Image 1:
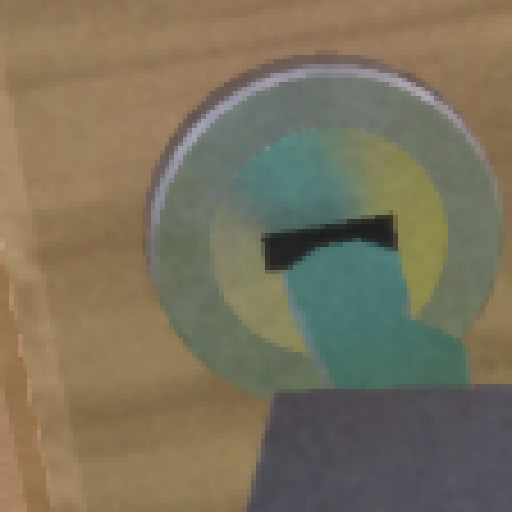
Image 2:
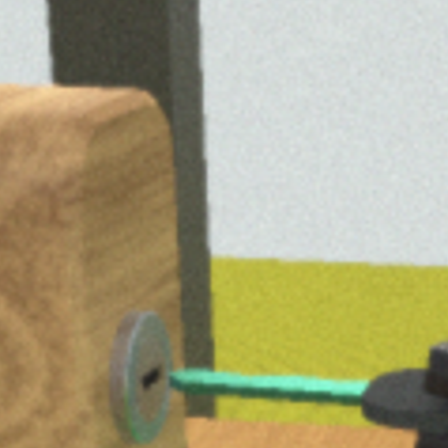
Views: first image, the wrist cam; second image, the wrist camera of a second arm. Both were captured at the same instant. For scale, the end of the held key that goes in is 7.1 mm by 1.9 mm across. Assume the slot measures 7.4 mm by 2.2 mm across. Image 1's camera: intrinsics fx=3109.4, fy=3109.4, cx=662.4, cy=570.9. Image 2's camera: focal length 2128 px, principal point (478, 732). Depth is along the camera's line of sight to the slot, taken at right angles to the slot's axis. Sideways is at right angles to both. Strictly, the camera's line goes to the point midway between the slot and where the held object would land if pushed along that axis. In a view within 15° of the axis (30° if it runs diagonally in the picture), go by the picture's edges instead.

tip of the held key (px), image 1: (342, 260)
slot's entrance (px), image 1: (330, 242)
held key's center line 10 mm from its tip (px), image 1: (373, 321)
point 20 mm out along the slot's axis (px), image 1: (394, 368)
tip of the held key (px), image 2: (171, 379)
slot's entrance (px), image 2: (150, 378)
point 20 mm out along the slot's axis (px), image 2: (278, 387)
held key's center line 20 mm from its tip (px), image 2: (299, 388)
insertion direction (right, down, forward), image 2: [-0.98, -0.10, 0.19]
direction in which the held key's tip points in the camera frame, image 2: [-0.98, -0.10, 0.19]
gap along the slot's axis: 3.2 mm
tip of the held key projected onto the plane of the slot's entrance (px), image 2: (151, 377)
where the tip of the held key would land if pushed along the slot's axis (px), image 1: (332, 241)
